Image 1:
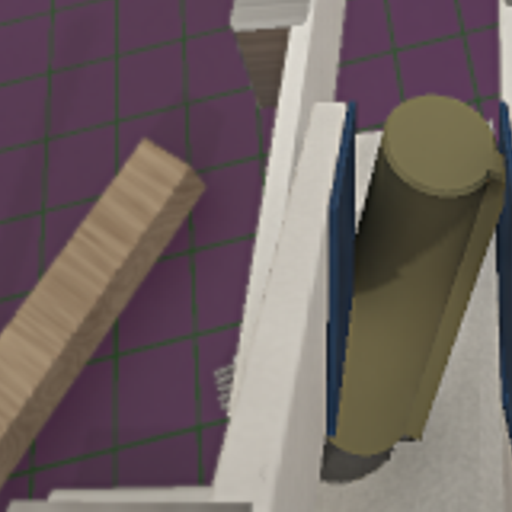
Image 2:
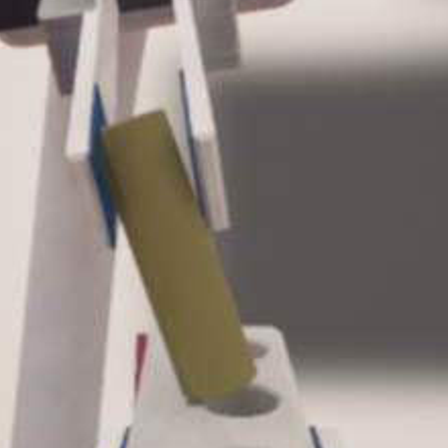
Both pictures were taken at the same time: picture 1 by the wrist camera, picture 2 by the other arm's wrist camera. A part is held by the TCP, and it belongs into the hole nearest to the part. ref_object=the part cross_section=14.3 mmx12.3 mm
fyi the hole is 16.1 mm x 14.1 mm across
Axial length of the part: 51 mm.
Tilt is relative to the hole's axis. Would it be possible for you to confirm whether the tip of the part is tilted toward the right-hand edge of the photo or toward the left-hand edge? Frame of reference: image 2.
It is tilted toward the right-hand edge.
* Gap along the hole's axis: 2.8 mm
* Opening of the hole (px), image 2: (239, 398)
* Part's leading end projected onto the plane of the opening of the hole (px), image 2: (226, 399)
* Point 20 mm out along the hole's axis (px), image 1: (317, 316)
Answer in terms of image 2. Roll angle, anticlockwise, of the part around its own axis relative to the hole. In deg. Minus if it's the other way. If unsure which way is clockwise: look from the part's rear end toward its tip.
-15
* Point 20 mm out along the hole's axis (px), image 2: (240, 291)
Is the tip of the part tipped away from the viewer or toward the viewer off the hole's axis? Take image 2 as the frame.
Toward
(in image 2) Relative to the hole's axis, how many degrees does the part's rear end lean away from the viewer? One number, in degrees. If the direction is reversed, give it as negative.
4
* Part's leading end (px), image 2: (226, 384)
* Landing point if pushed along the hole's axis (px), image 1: (365, 418)
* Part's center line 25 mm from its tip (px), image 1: (397, 287)
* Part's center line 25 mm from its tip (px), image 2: (180, 255)
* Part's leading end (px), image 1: (362, 404)
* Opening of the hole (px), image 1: (346, 421)
